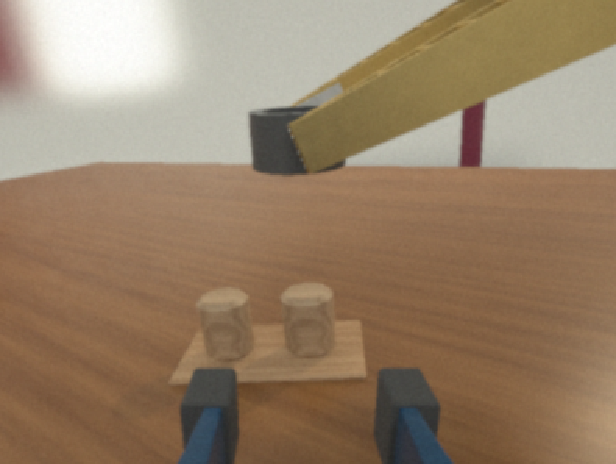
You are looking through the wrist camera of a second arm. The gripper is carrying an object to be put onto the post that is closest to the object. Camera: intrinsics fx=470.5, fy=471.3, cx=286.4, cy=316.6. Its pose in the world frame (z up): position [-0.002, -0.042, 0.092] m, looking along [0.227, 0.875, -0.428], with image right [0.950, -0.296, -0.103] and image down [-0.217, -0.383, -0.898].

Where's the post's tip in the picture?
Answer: (306, 290)
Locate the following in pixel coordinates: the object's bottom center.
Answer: (298, 165)
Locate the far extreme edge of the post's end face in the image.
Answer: (305, 282)
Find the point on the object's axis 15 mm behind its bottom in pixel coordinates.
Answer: (297, 114)
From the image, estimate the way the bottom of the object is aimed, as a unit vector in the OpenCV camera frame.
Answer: [0.05, 0.88, 0.47]
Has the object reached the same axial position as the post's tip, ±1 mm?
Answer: no
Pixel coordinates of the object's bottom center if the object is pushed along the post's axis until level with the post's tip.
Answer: (310, 295)
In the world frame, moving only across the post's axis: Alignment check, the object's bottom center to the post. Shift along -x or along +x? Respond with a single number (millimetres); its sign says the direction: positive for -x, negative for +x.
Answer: -0.3
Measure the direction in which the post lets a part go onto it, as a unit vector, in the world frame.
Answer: [0.00, 0.00, -1.00]
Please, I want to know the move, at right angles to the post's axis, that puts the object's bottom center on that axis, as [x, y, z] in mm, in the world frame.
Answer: [0.3, 5.5, 0.0]
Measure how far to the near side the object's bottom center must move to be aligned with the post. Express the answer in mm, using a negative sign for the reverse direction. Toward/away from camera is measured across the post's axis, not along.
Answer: -5.3
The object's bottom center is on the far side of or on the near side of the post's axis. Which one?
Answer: near side
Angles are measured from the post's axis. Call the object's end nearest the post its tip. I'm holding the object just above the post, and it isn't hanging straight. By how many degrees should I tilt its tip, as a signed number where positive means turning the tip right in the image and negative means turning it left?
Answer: 3°
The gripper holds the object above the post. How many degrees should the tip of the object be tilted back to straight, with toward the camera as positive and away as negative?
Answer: +2°
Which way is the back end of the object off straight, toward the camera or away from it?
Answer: Toward the camera, by 2°.
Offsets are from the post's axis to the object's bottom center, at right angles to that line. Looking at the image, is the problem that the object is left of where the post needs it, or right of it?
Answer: It's right of it.
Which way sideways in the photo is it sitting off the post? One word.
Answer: right
